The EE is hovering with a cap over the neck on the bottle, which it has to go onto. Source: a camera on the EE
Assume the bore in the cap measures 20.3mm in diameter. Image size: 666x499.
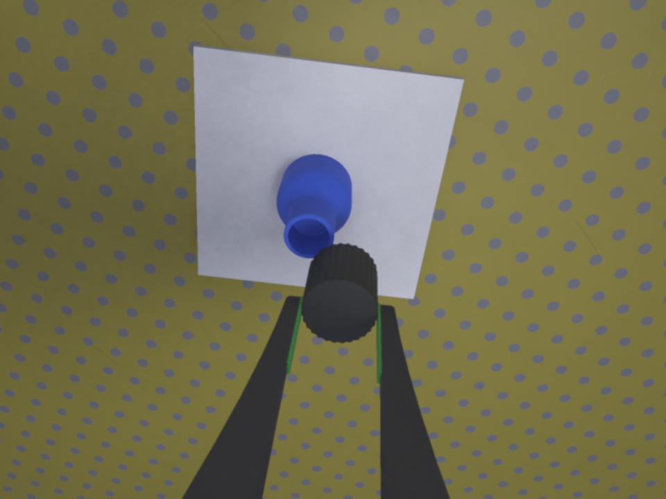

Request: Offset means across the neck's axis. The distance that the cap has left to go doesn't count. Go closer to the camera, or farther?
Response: Closer.
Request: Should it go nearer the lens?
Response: Yes
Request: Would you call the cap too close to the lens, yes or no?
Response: No
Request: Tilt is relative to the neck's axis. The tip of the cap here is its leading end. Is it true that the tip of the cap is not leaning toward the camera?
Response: Yes
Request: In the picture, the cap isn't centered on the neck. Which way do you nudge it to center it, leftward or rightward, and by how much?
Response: Leftward, 14.4 mm
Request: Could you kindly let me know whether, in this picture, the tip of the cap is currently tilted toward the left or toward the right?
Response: The tip is tilted toward the right.
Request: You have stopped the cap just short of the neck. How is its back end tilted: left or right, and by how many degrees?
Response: Left, 2°
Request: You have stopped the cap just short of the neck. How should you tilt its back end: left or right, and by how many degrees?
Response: Right, 2°
